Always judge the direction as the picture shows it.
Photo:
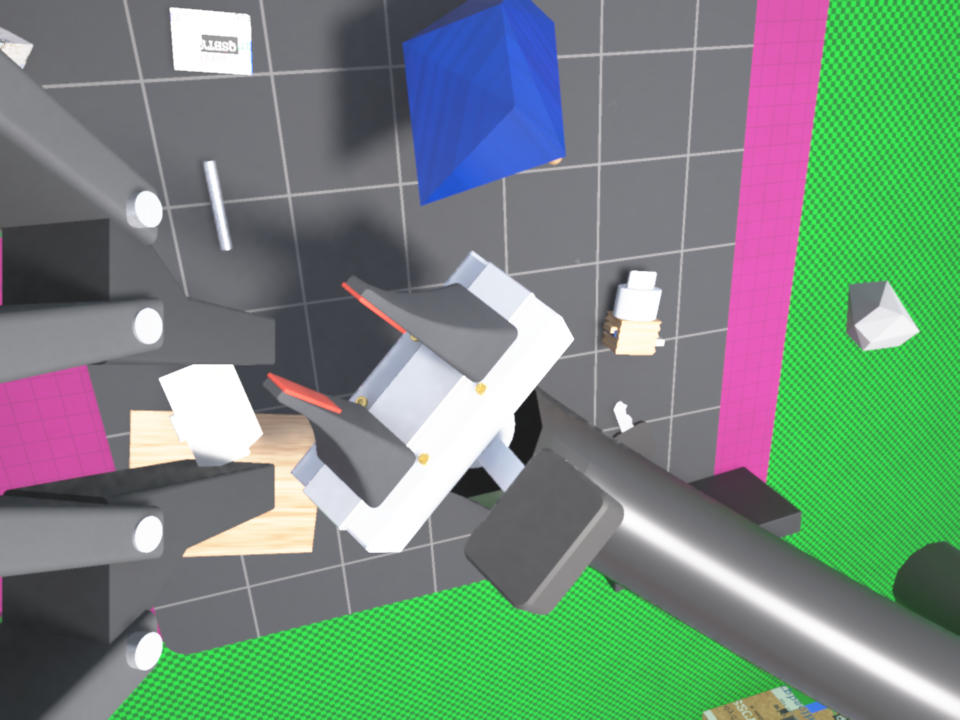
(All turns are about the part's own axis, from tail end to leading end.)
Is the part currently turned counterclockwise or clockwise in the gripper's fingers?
counterclockwise

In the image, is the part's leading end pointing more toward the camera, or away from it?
away

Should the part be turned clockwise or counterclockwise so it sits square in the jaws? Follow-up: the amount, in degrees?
22.4° clockwise
